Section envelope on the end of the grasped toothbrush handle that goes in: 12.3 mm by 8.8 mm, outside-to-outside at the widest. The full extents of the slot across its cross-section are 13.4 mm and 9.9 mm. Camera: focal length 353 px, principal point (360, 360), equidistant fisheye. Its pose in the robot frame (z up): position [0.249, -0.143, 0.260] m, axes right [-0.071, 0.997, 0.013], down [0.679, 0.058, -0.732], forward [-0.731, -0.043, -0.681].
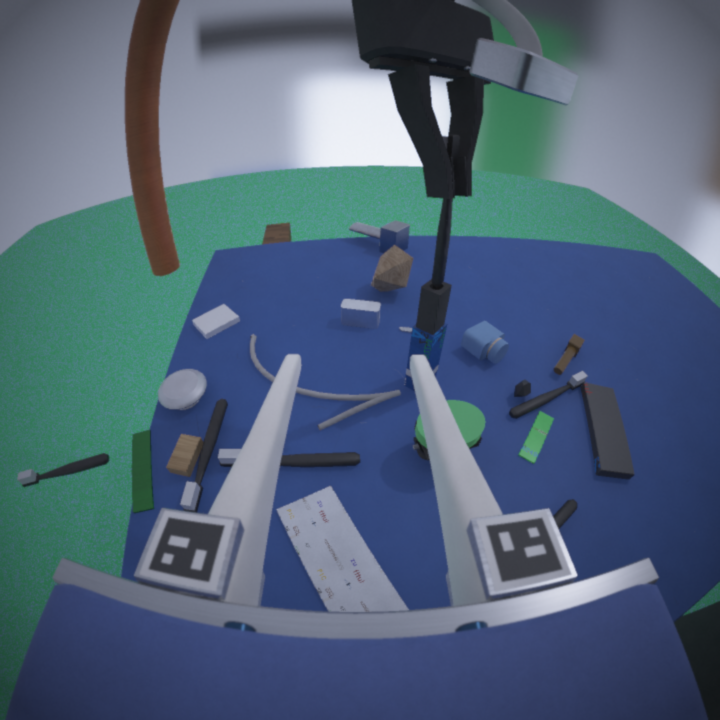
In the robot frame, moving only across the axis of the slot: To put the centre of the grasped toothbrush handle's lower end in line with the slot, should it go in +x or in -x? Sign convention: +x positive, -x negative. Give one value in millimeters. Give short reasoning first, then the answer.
Move right ≈ -0.2 mm, along [0.18, 0.98, 0.00]
Move away from the camera ≈ -0.4 mm, along [-0.98, 0.18, 0.00]
x: -0.2 × 0.18 + -0.4 × -0.98 = 0.4 mm
=> 0.4

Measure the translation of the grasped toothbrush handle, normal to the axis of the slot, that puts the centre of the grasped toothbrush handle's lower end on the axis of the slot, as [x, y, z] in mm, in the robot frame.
[0.3, -0.2, 0.0]

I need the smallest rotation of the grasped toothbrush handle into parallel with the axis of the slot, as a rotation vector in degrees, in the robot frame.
[-1, 1, 0]
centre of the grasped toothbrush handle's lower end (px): (437, 284)
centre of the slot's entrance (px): (436, 285)
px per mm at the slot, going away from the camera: 0.6
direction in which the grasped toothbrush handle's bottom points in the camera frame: [0.00, 0.74, 0.67]
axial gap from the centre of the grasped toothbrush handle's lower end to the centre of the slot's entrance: 1.0 mm
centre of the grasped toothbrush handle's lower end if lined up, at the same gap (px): (436, 284)
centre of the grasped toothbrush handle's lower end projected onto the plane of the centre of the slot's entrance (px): (436, 285)
